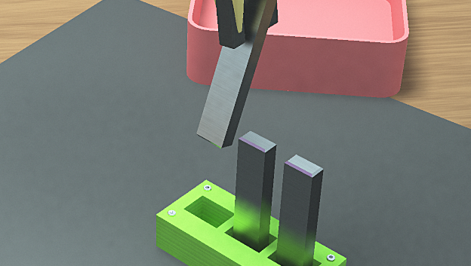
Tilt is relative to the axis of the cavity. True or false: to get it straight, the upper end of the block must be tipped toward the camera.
True

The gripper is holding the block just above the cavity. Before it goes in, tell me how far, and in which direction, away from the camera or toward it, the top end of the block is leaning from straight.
15 degrees, away from the camera

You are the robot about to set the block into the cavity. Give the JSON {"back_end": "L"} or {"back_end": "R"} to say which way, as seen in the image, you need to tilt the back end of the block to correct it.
{"back_end": "L"}

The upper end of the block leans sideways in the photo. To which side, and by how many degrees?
Right, 14°

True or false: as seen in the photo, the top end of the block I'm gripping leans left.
False
